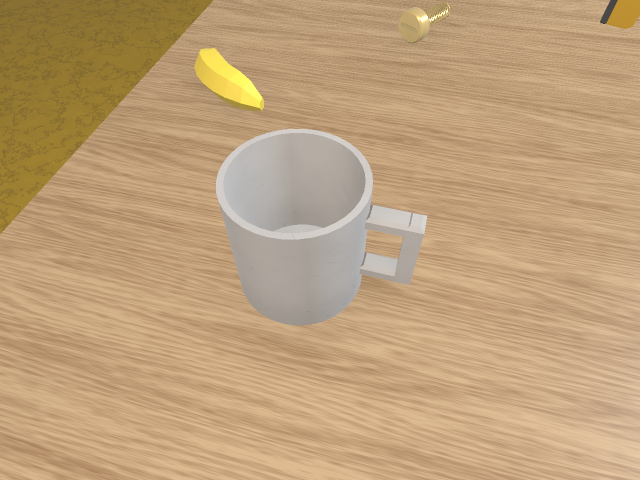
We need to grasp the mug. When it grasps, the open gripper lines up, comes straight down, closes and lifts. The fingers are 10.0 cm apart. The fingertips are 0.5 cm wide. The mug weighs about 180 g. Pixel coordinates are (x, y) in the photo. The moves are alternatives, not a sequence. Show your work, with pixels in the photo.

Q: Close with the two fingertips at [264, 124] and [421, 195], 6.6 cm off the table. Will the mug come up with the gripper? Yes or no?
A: Way in: clear.
The fingers overlap it by 1.2 cm from their tips.
They meet a corner or a slope.
That's too steep for friction to hold.
Answer: No

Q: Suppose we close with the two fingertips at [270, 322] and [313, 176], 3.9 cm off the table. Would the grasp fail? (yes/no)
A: Way in: clear.
The fingers overlap it by 4.0 cm from their tips.
Width at the pads: 7.3 cm
Once gripped, the pads press on it head-on.
Weight: about 180 g
Center of mass: [309, 239], 0.7 cm horizontally from the middle of where it's gripped
The pads can hold that.
Answer: no

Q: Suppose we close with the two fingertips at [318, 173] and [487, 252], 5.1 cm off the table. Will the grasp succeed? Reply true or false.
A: Way in: a finger hits the mug at [319, 132].
Answer: false
